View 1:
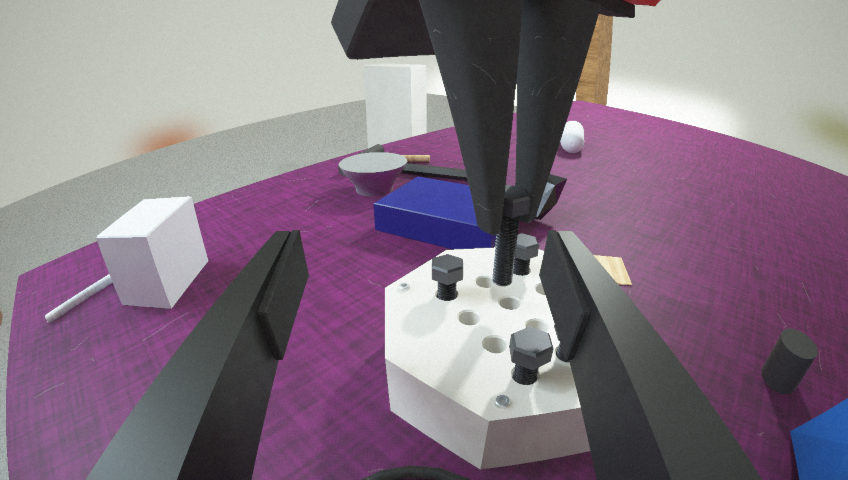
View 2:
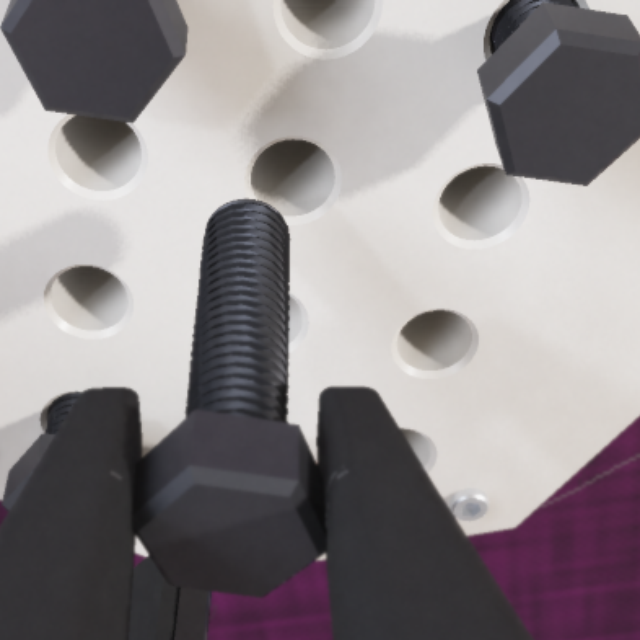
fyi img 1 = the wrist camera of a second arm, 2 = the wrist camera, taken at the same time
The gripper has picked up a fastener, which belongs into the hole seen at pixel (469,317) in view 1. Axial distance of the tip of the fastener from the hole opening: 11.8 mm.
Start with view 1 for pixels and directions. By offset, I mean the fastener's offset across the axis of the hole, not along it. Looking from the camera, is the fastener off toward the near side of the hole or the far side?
Far side
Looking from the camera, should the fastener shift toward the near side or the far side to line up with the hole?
Near side
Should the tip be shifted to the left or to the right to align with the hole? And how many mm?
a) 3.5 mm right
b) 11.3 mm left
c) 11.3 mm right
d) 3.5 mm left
b
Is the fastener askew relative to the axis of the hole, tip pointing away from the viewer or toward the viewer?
away
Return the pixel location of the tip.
[502, 280]
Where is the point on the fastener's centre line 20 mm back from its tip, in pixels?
[506, 235]
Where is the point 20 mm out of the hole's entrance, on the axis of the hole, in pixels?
[472, 273]
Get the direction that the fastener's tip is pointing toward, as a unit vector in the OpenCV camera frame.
[0.02, 0.86, 0.52]
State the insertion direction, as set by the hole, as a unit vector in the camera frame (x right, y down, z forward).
[0.01, 0.88, 0.47]
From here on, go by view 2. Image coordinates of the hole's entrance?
[98, 155]
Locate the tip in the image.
[247, 234]
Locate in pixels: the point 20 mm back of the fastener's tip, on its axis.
[238, 378]
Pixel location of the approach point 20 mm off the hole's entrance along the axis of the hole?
[76, 270]
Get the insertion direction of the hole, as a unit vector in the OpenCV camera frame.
[0.00, -0.70, 0.71]
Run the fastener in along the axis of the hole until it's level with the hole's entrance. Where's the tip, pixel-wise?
[246, 170]
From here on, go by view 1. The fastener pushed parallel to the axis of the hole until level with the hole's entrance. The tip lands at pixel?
[499, 305]
